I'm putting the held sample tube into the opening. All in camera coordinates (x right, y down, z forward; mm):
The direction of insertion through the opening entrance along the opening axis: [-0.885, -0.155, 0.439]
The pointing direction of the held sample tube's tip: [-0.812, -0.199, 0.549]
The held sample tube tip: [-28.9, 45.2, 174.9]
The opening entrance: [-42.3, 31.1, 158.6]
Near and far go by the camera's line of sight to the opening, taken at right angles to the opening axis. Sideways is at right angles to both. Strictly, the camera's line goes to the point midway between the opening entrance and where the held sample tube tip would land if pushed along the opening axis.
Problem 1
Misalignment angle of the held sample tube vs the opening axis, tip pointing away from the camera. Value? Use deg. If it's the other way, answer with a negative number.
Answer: 6

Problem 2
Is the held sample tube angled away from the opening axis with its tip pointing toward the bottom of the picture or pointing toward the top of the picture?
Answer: up

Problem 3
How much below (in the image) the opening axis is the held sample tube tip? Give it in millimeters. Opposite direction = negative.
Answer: 4.5

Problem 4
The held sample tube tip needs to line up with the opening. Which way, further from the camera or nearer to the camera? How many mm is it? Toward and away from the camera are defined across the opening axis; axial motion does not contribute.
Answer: nearer, 24.1 mm
